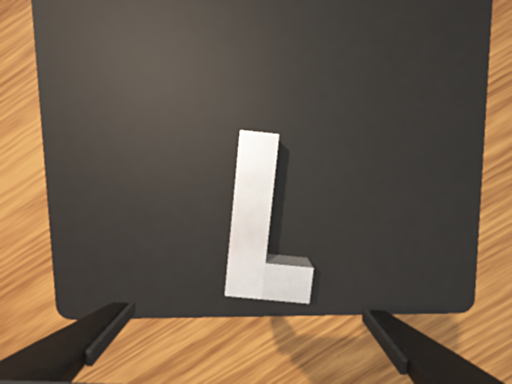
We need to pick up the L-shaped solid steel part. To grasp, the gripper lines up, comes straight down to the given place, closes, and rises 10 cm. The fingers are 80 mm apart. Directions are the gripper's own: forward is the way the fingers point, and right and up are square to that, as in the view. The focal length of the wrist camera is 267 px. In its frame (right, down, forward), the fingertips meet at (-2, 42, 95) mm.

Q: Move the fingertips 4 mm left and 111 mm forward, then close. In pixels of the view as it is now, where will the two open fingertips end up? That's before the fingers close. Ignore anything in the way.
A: (194, 232) and (299, 235)

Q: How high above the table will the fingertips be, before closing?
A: 30 mm

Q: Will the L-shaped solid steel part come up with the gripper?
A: No

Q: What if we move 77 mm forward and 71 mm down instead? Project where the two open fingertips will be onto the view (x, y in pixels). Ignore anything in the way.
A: (187, 350) and (307, 353)

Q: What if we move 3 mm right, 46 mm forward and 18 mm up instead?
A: (180, 228) and (334, 233)

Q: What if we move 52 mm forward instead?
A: (177, 258) and (323, 263)

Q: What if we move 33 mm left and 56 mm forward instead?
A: (120, 254) and (263, 259)

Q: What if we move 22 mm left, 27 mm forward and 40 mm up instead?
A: (112, 187) and (295, 194)

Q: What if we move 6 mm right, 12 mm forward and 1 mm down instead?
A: (164, 293) and (364, 299)

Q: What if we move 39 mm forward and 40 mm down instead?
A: (169, 342) and (325, 347)

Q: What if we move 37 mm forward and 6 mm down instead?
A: (169, 279) and (330, 284)
